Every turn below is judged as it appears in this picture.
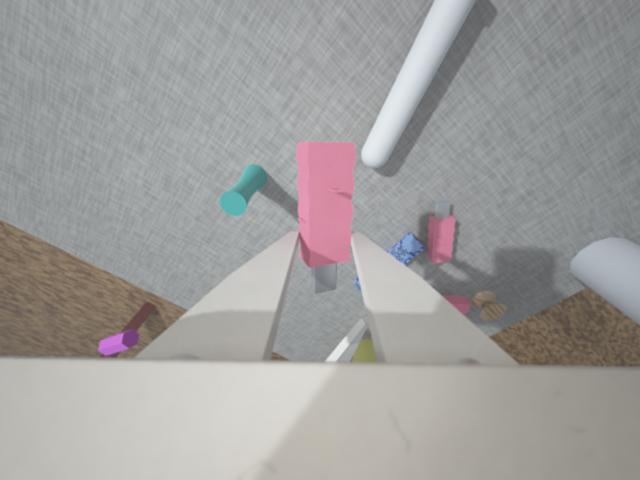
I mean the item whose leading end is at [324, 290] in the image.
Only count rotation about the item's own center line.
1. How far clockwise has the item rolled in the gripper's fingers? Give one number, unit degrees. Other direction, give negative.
-23
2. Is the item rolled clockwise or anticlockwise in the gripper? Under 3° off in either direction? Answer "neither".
anticlockwise
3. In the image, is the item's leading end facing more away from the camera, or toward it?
away
